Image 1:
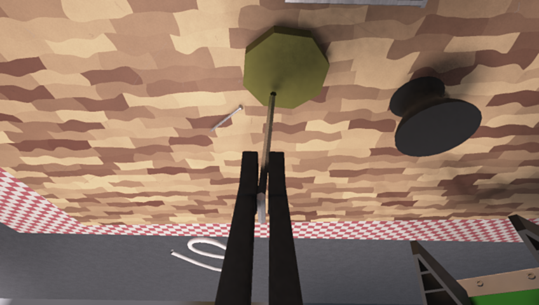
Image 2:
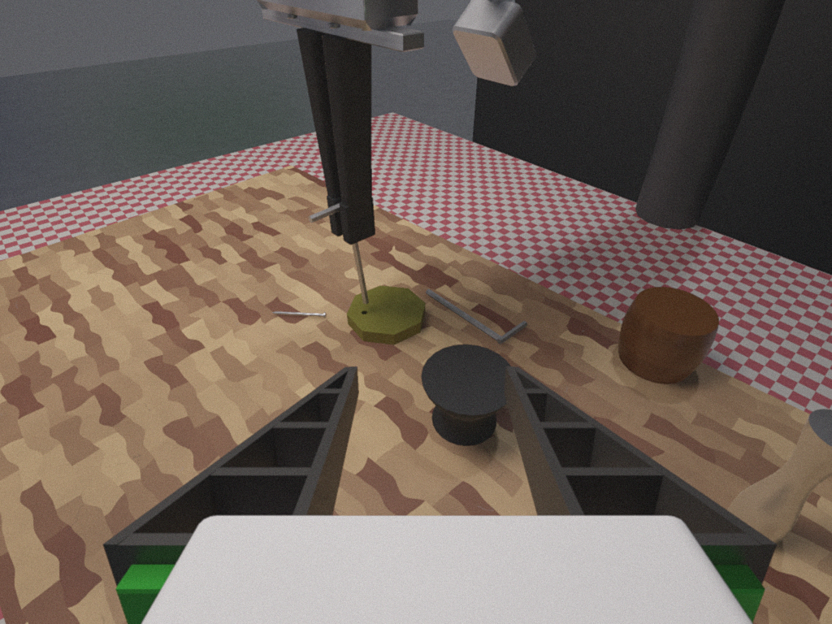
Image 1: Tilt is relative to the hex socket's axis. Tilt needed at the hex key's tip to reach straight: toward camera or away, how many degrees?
Away, 2.5°
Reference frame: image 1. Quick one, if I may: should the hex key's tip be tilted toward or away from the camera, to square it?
Away
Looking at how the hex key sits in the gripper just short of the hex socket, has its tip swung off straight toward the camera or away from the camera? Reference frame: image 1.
Its tip has swung 2.5° toward the camera.
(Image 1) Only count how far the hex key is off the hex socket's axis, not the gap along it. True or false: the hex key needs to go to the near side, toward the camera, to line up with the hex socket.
False
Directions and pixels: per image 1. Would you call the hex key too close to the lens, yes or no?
Yes
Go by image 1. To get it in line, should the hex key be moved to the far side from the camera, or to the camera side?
To the far side from the camera, 2.6 mm.
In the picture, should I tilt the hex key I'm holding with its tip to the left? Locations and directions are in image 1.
Yes
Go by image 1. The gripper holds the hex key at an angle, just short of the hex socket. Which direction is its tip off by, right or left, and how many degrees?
Right, 4.2 degrees
